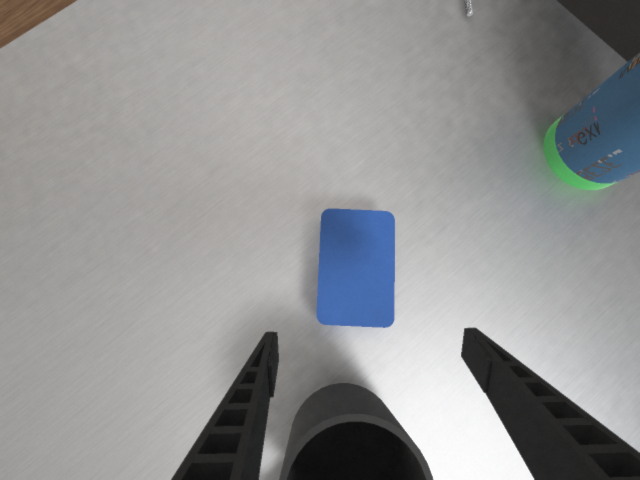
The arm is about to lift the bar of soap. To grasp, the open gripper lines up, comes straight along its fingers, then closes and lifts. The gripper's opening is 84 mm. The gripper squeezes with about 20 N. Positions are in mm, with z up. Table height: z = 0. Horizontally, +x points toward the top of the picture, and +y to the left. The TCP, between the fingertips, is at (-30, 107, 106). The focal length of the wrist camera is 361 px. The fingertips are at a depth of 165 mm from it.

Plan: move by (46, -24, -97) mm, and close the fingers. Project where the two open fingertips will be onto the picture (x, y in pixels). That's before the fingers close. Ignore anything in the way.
(326, 271) and (438, 269)

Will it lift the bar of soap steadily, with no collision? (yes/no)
no

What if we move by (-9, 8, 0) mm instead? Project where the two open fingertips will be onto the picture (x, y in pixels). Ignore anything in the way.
(259, 366) and (445, 362)

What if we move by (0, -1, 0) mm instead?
(281, 345) and (464, 341)
